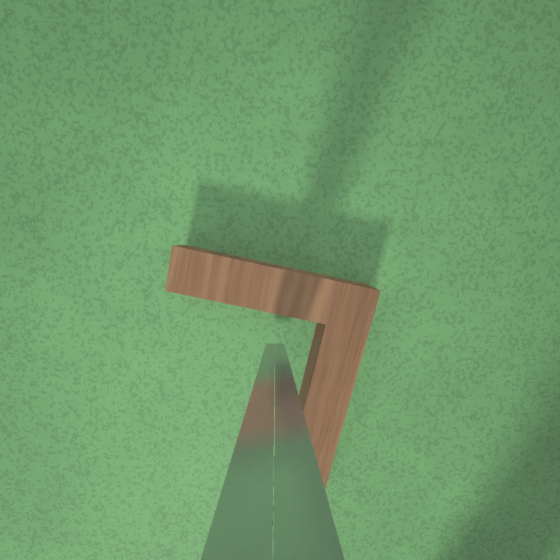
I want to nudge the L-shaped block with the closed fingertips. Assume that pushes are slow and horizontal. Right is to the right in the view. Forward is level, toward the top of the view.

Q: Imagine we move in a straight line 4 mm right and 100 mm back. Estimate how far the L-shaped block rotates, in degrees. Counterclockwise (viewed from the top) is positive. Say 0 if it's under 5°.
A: 0

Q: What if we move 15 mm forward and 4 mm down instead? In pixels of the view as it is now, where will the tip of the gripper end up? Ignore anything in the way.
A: (274, 318)

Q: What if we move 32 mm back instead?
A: (275, 398)
